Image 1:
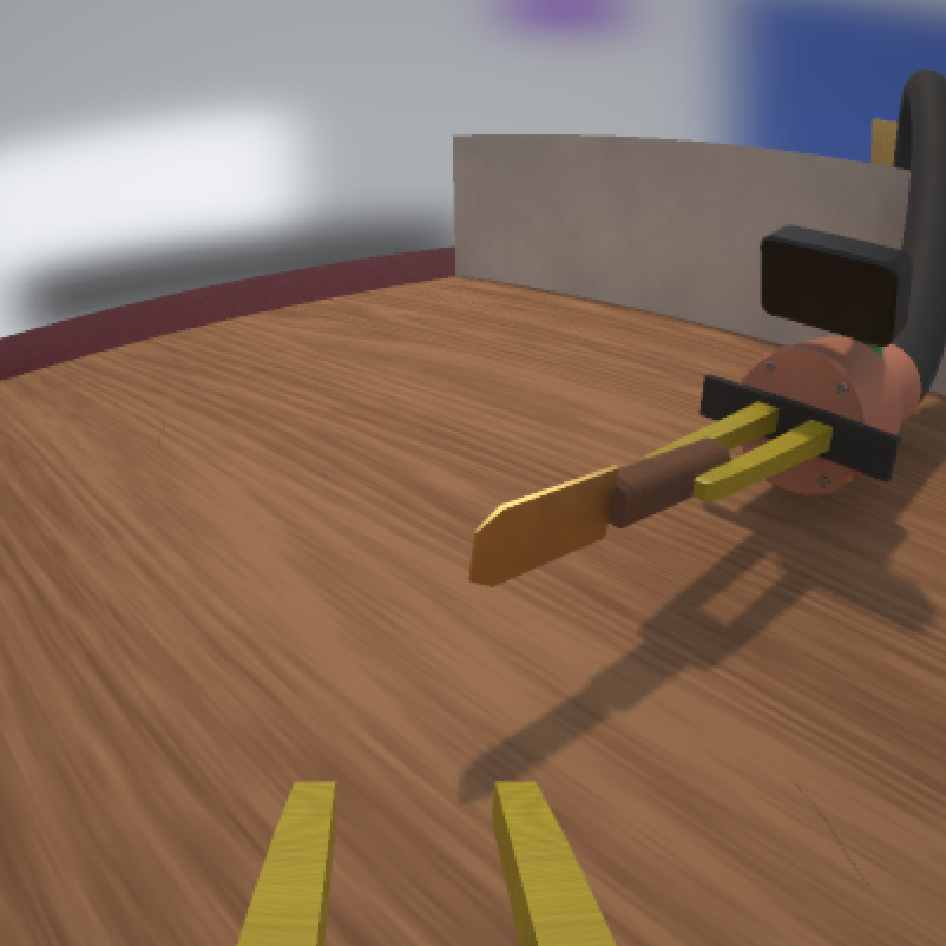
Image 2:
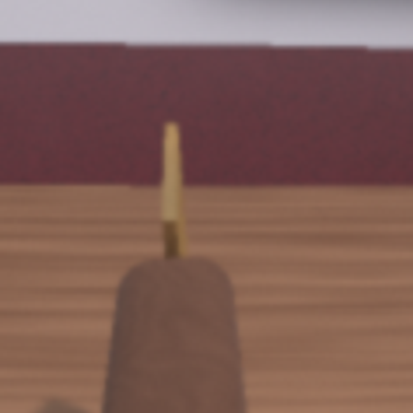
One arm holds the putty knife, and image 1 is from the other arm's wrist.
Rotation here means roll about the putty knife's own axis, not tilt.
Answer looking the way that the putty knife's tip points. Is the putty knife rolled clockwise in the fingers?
no

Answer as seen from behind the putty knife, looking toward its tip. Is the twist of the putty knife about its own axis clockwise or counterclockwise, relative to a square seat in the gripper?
counterclockwise
